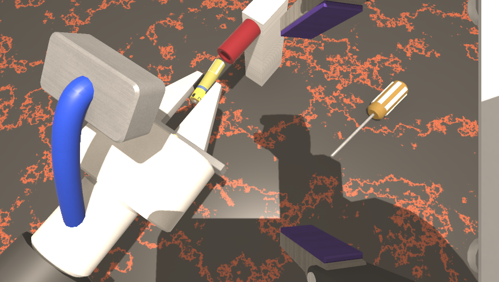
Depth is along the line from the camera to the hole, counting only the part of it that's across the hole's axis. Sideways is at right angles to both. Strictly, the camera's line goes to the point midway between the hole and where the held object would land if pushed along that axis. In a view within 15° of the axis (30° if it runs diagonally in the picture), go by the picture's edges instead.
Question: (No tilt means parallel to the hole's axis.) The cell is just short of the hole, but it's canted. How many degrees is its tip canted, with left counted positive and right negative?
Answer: +8°
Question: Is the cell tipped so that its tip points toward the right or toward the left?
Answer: Its tip points toward the left.
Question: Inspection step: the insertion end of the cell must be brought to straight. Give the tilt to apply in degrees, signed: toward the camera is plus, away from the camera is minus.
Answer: 9°
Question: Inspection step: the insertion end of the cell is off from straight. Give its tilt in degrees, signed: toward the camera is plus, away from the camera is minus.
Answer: -9°
